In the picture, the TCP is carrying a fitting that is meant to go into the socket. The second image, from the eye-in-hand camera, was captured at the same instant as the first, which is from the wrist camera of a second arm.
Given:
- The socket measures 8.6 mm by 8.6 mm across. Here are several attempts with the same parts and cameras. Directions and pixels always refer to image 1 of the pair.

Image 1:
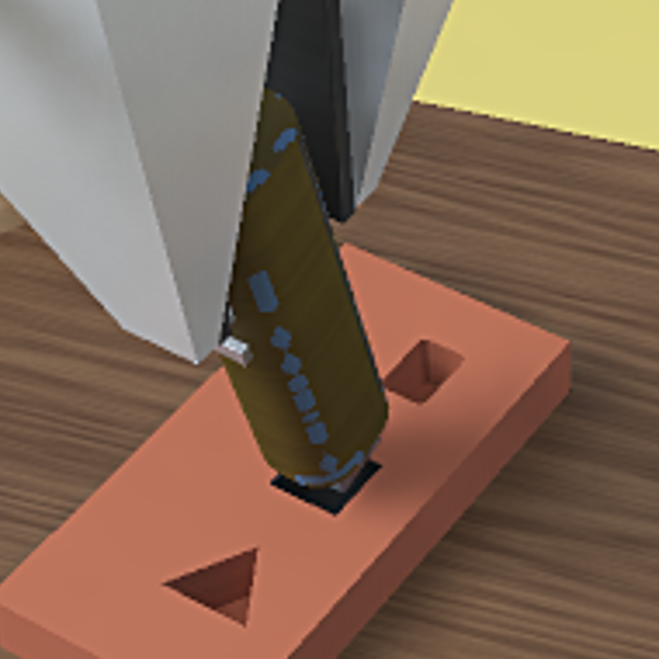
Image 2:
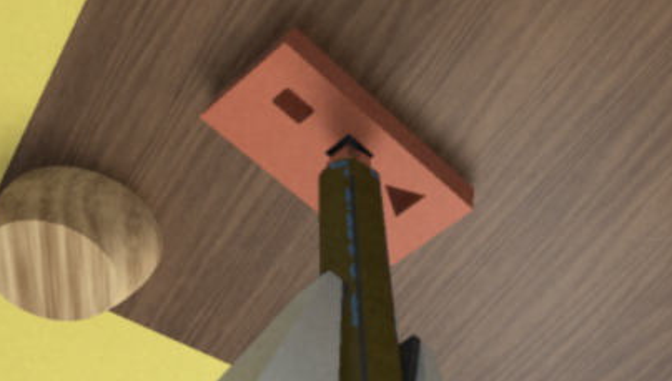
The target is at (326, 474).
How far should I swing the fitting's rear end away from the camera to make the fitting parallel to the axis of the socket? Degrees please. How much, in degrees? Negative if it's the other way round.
14
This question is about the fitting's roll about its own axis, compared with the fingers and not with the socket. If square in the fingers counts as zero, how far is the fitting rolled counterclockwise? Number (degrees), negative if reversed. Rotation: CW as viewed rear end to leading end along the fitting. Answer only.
0
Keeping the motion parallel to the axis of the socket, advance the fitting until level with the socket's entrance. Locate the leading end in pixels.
(338, 473)

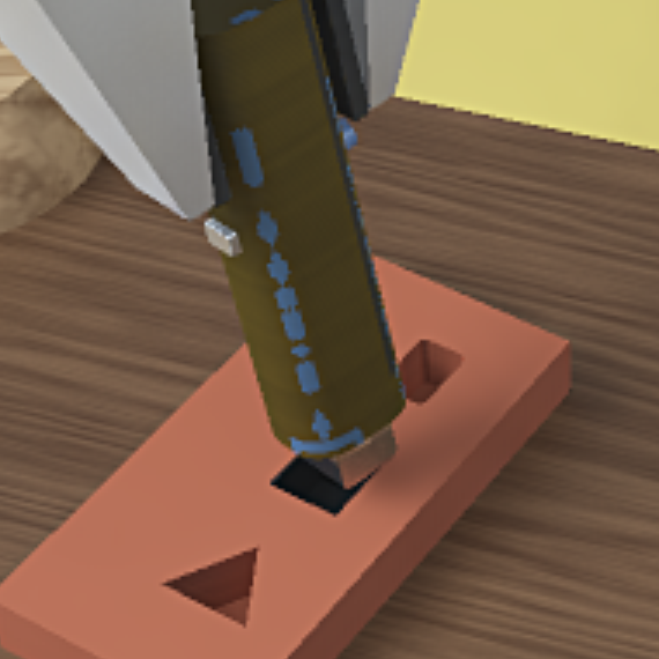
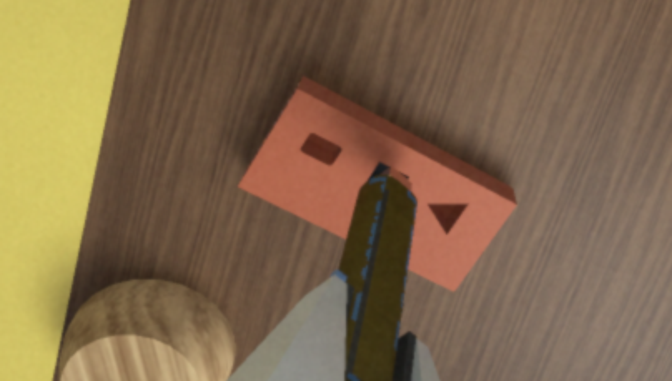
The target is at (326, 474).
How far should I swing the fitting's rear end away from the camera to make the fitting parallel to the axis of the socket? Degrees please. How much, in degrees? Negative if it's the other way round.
-6
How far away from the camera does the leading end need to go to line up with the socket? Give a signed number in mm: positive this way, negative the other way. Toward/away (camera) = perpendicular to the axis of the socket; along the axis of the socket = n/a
2.2
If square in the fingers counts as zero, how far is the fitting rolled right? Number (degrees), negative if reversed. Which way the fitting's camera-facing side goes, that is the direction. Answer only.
0
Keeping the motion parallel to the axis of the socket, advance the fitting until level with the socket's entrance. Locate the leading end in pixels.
(354, 486)

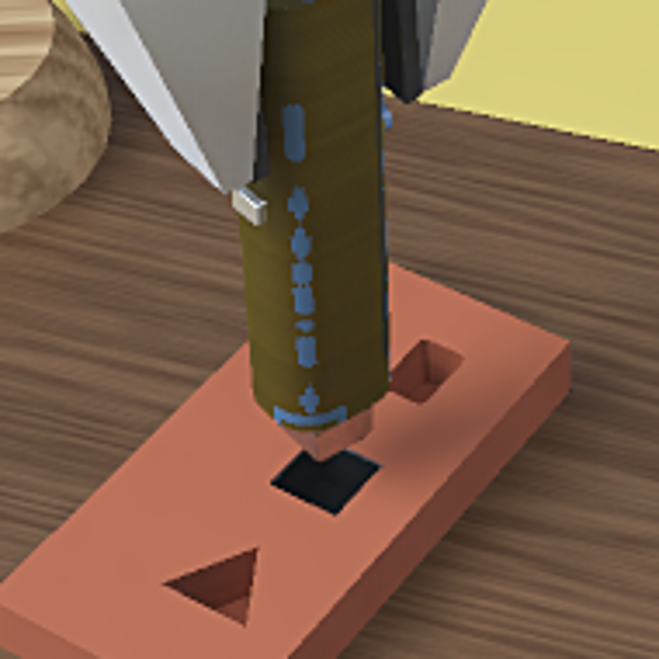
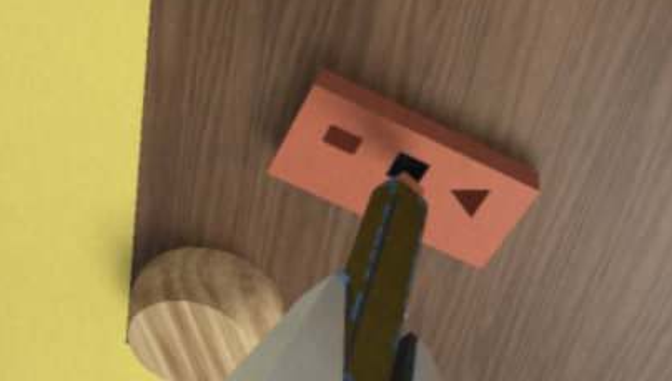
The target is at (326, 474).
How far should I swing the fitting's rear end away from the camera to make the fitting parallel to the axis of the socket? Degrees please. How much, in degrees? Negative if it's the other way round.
-3
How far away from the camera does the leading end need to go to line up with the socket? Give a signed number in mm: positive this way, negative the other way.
0.1
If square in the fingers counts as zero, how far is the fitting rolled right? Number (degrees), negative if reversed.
2
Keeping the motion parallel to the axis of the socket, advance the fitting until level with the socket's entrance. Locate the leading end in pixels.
(328, 474)

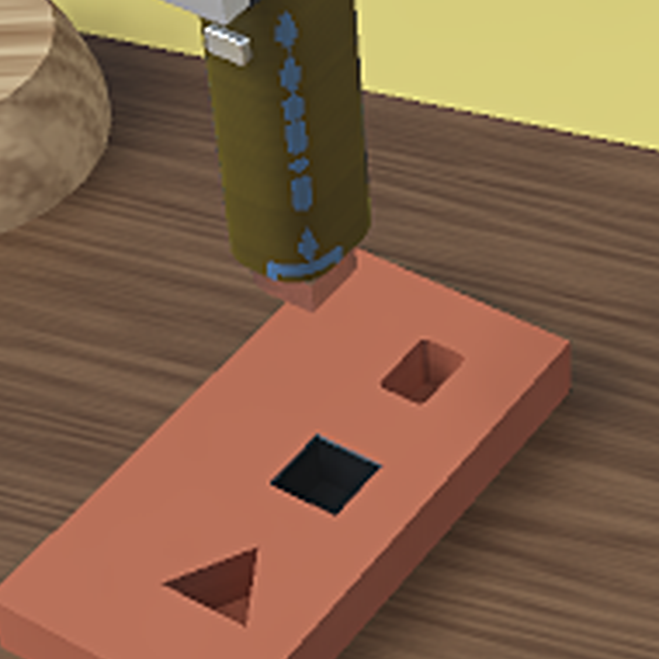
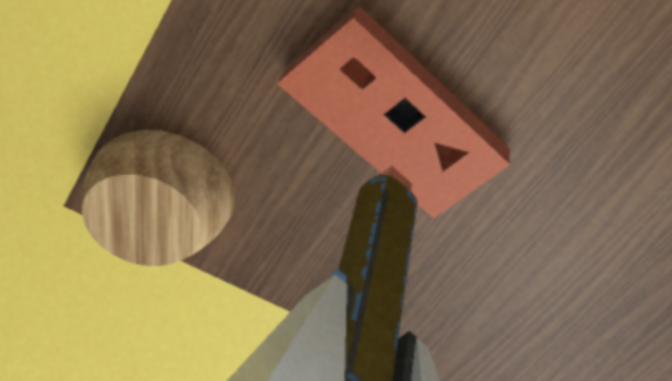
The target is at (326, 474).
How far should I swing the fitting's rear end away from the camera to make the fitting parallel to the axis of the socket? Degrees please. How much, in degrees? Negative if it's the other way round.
0
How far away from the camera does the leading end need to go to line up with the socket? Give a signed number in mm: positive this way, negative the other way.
0.0
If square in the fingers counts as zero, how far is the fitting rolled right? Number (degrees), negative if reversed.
0
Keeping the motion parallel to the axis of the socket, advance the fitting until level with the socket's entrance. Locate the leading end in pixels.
(326, 474)

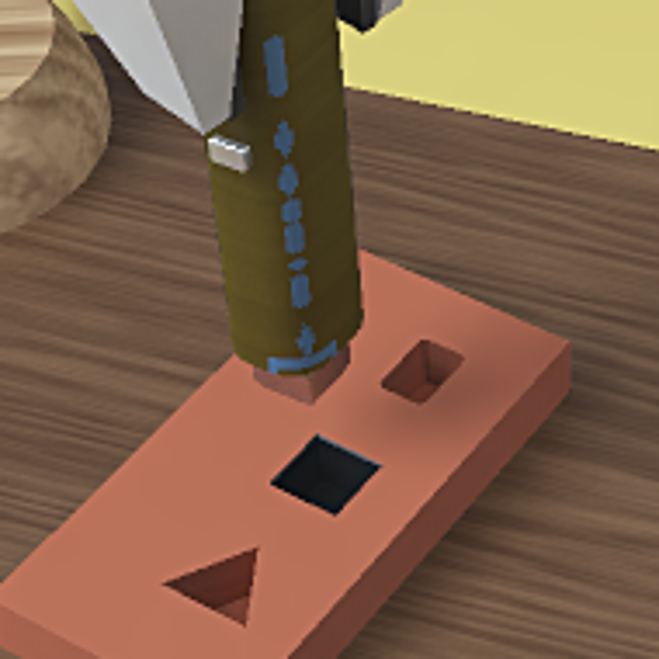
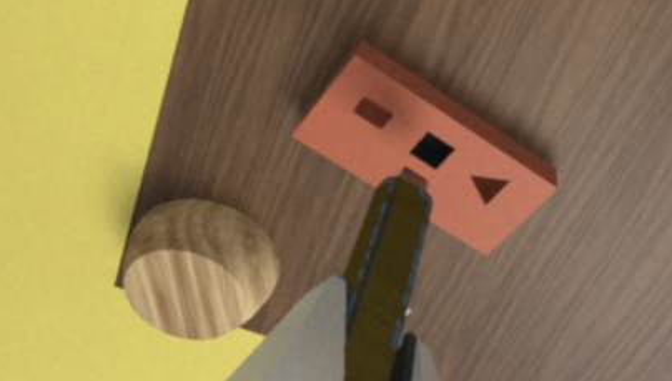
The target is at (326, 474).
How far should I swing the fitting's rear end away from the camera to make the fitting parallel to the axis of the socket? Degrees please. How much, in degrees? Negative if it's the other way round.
-3
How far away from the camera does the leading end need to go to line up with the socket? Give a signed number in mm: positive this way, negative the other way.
-4.8
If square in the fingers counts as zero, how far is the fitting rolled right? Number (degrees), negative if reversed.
13
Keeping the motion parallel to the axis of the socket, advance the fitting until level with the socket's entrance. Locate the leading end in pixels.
(310, 444)

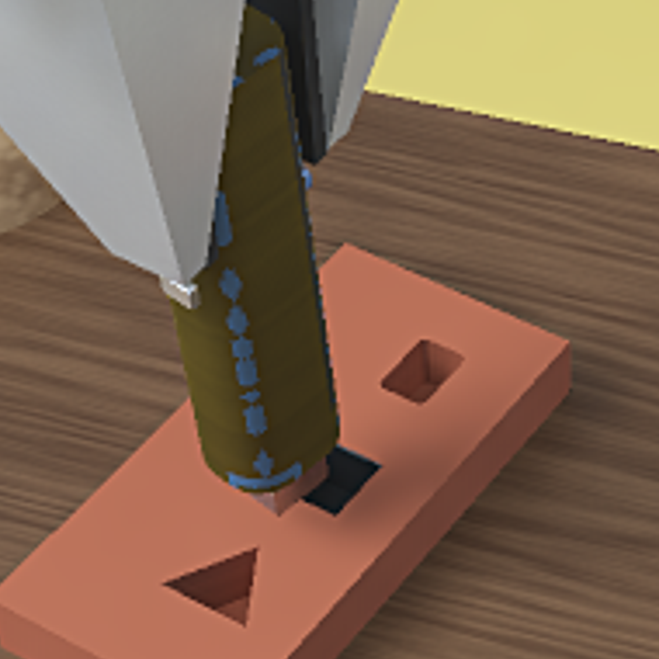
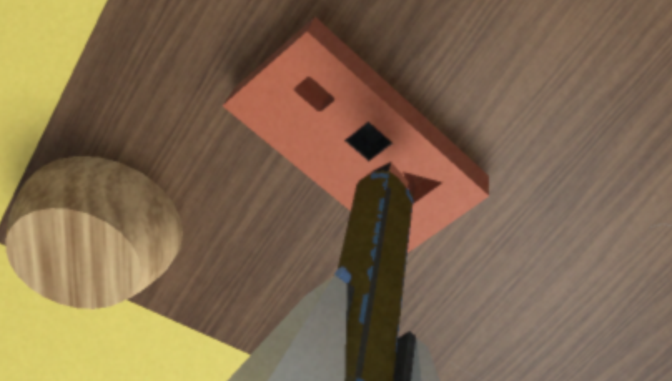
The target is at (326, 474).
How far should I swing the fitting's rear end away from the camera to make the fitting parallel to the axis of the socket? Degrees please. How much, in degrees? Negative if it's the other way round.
1
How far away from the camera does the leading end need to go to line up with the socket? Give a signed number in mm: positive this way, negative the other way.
6.2
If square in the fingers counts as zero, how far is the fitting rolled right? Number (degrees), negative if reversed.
-10
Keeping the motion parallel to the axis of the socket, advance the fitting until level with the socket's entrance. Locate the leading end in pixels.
(284, 520)
